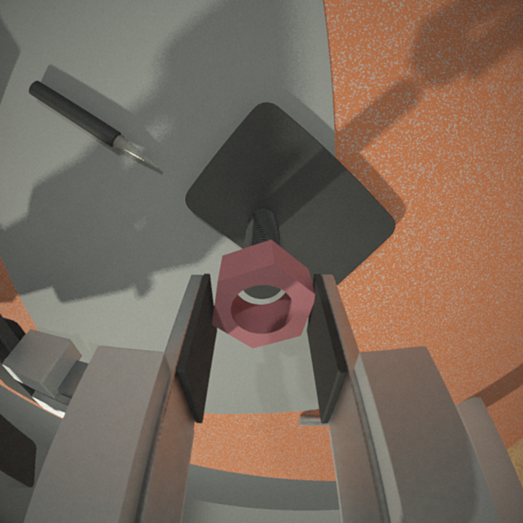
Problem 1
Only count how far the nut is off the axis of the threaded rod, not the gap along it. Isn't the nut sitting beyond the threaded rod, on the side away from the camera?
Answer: No
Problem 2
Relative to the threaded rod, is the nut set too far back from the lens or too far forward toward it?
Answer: Too far forward toward the lens, 6 mm.
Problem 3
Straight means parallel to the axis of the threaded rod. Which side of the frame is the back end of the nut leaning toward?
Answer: Right
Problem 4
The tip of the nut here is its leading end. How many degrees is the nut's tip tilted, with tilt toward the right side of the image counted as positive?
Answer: -2°
